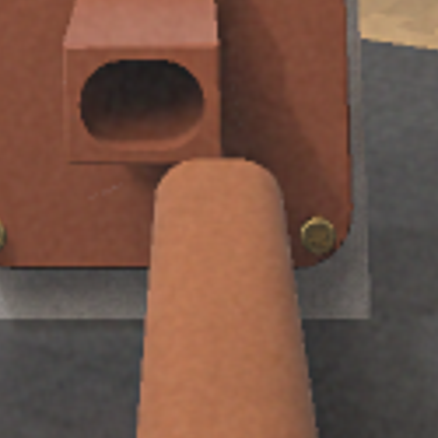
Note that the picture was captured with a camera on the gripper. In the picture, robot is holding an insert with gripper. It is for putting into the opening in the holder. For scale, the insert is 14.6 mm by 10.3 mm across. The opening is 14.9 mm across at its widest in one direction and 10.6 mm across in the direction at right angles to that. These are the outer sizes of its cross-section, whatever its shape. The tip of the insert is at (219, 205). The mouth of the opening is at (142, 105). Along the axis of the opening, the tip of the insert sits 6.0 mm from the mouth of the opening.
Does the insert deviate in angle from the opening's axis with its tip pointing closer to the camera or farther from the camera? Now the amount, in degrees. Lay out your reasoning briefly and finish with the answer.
Tip at (219, 205)
30 mm back along its center line: (223, 331)
If it were straight, that would be at (227, 325)
The difference has a component of 6.2 px farther from the camera
At about 10.98 px/mm, that's 6.2 / 10.98 = 0.6 mm
Its rear end leans asin(0.6 / 30) = 1° that way, so its tip points closer to the camera
Answer: 1° closer
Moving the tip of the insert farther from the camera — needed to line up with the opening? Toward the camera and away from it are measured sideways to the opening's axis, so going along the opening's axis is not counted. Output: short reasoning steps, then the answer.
Tip at (219, 205), opening at (142, 105)
Gap along the axis ≈ 6.0 mm
Pushed straight in, it lands at (217, 186)
Its miss has a component of 79.2 px farther from the camera
Scale that way ≈ 8.62 px/mm
Offset = 79.2 / 8.62 = 9.2 mm
Answer: no
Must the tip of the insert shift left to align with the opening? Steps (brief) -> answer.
Tip at (219, 205), opening at (142, 105)
Gap along the axis ≈ 6.0 mm
Pushed straight in, it lands at (217, 186)
Its miss has a component of 75.8 px right
Scale that way ≈ 8.47 px/mm
Offset = 75.8 / 8.47 = 8.9 mm
Answer: yes
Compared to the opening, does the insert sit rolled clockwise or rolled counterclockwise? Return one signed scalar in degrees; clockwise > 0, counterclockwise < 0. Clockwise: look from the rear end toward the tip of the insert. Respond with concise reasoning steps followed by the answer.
Across its tip, its midline runs from (155, 205) to (282, 205)
Matched to the opening, that would run from (155, 205) to (282, 205)
So it's rolled about 0°
Answer: 0
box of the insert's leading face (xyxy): [155, 159, 283, 251]
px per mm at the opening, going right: 8.4
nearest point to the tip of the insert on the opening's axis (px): (140, 121)
